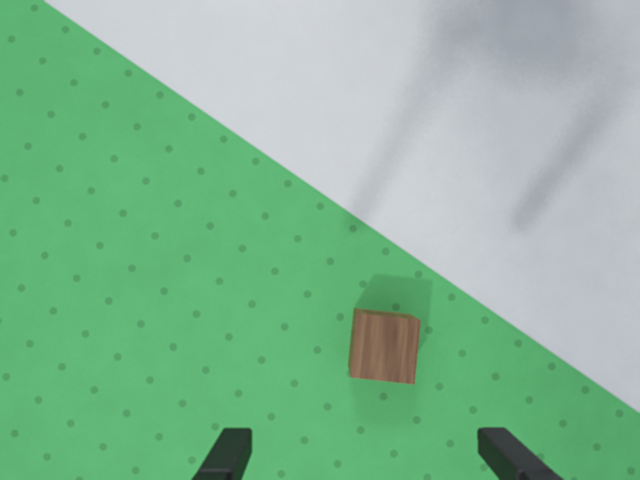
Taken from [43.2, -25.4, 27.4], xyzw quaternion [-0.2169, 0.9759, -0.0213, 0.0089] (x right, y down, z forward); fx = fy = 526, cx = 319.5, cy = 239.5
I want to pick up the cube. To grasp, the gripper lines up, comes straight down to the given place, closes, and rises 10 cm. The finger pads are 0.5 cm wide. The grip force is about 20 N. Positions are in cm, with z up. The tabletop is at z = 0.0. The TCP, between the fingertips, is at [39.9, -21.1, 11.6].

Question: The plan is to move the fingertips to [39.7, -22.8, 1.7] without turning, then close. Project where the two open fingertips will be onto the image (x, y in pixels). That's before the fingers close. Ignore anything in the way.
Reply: [299, 343] and [435, 342]

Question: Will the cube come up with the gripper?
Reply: Yes.
